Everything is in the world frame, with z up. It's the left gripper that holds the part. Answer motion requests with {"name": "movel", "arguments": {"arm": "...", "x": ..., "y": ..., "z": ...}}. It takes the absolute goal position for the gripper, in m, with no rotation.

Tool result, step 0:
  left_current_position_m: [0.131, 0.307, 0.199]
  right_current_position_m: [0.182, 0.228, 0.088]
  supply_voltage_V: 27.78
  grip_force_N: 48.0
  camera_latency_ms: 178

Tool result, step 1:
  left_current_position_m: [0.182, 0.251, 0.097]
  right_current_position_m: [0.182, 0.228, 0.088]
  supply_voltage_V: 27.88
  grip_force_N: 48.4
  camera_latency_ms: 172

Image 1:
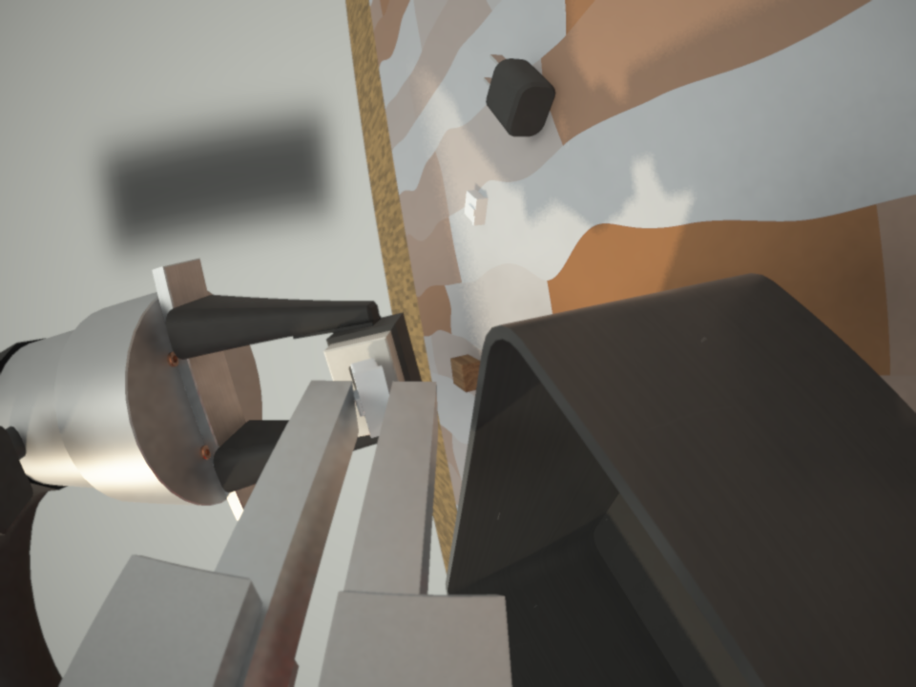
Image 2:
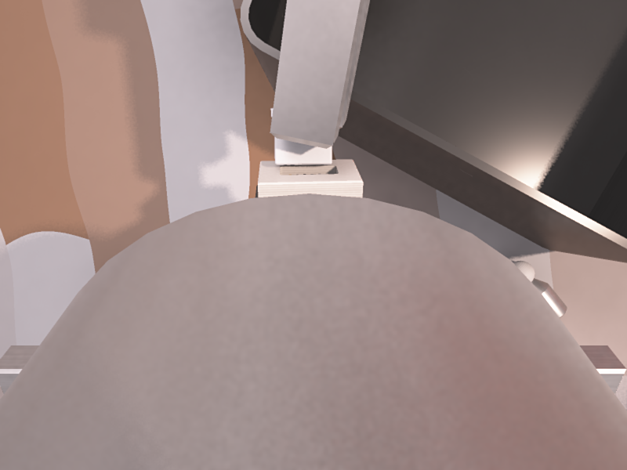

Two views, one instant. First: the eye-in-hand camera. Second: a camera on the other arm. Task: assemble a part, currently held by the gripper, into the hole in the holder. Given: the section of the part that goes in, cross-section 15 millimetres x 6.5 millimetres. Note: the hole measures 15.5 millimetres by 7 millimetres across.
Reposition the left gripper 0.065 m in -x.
{"name": "movel", "arguments": {"arm": "left", "x": 0.117, "y": 0.251, "z": 0.097}}
